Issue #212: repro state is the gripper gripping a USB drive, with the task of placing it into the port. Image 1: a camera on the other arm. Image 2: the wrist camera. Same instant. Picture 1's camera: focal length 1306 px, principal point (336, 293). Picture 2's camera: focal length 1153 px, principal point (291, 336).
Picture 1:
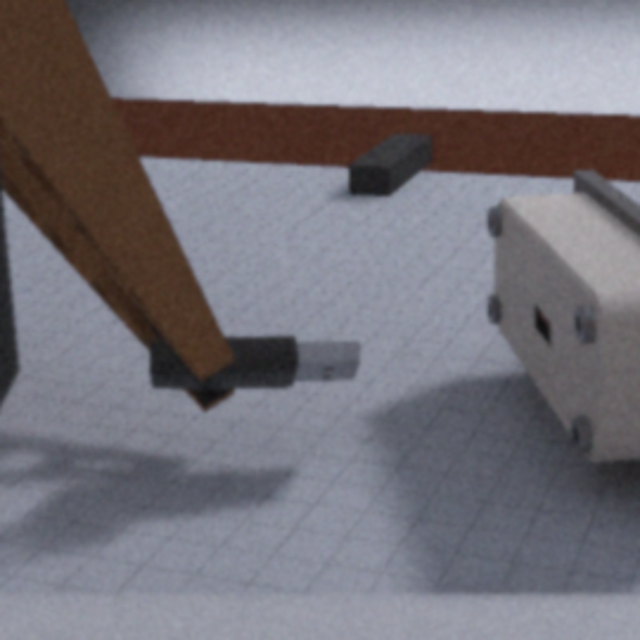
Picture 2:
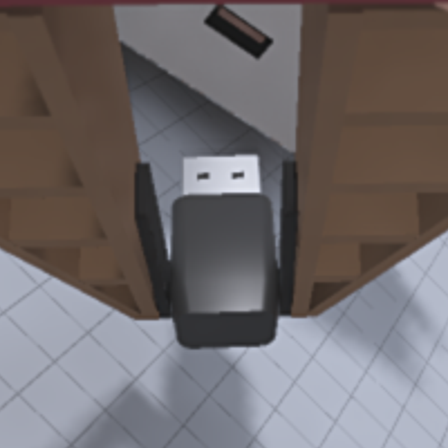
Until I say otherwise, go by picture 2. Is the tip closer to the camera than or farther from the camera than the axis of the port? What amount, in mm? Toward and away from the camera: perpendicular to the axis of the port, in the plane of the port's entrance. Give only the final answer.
3.9 mm farther
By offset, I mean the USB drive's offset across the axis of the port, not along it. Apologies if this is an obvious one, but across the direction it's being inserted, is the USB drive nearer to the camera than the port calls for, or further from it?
further
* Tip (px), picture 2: (220, 168)
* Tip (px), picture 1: (356, 360)
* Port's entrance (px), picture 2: (238, 31)
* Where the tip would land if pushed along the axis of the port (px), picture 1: (541, 347)
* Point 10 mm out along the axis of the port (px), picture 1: (491, 328)
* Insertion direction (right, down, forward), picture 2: [-0.03, -0.69, 0.73]
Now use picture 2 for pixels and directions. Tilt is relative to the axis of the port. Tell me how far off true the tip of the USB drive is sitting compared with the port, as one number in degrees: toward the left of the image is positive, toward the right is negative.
1.7°
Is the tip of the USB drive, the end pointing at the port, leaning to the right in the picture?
No
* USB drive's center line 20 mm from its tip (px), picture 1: (252, 362)
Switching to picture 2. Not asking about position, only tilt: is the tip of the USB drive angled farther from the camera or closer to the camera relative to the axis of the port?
Farther
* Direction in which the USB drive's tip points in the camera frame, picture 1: [0.99, -0.01, 0.11]
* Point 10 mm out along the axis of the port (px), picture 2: (238, 60)
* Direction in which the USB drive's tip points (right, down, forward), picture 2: [-0.06, -0.65, 0.75]
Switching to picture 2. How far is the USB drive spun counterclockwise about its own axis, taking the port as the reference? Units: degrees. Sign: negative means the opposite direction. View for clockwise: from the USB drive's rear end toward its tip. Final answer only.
38.0
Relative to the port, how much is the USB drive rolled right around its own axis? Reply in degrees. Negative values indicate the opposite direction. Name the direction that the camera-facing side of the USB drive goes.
-38.0
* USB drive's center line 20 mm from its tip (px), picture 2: (223, 243)
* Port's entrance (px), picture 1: (542, 324)
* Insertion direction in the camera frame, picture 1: [0.99, -0.07, 0.09]
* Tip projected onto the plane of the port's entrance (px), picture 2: (222, 50)
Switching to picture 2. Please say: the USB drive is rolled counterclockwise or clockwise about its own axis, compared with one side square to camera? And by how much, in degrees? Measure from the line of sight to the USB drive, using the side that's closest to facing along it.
0.2 deg counterclockwise
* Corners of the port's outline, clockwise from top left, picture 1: (534, 302), (551, 323), (550, 347), (534, 326)
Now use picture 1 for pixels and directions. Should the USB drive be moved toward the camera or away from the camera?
toward the camera
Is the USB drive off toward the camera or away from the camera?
away from the camera
